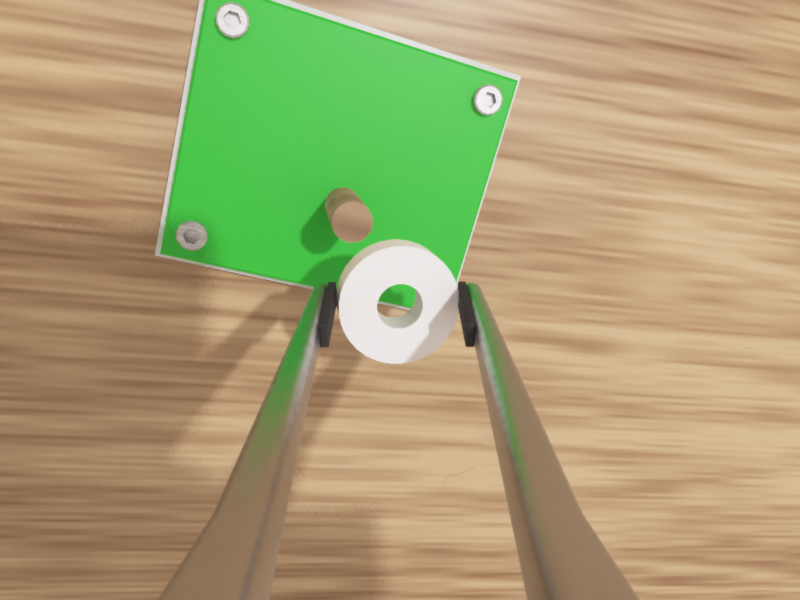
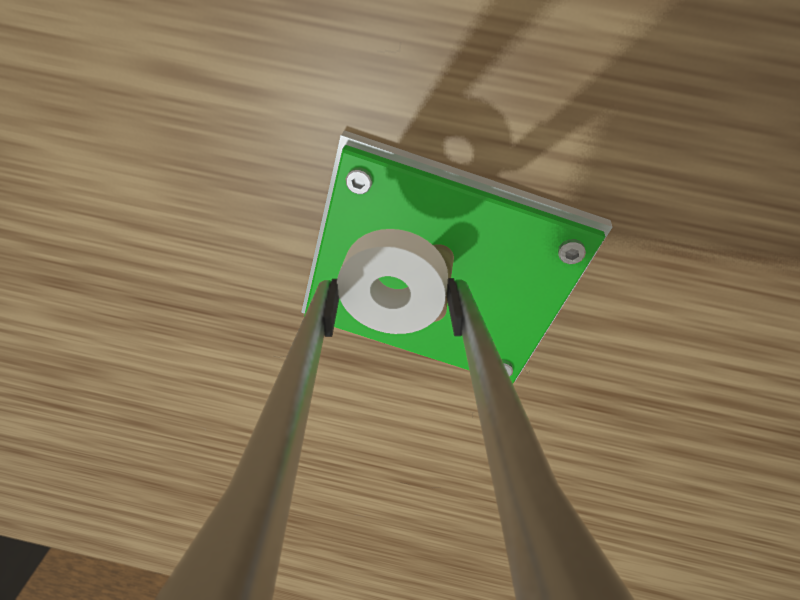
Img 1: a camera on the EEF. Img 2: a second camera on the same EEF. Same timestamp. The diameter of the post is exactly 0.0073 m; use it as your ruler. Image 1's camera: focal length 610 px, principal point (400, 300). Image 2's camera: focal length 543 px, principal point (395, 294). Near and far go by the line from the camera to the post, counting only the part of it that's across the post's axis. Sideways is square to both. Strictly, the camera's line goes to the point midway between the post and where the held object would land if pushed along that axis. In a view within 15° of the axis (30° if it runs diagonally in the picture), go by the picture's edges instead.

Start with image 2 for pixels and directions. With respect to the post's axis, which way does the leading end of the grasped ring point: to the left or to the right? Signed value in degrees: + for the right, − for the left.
0
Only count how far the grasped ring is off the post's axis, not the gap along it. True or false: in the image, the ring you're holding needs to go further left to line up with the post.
False
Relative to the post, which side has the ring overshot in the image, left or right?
Left
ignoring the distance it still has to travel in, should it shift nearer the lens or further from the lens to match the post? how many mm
further from the lens, 11.1 mm
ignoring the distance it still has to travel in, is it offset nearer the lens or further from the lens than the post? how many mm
nearer the lens, 11.1 mm
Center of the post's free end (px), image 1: (352, 222)
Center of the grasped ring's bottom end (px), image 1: (393, 296)
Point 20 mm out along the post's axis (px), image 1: (366, 247)
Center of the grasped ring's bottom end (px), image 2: (395, 273)
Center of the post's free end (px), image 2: (429, 308)
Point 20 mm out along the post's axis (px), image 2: (417, 376)
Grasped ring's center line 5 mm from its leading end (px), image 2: (391, 289)
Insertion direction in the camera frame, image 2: [0.16, -0.60, 0.78]
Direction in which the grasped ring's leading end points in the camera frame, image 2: [0.16, -0.62, 0.77]
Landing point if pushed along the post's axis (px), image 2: (400, 258)
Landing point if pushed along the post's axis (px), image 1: (389, 287)
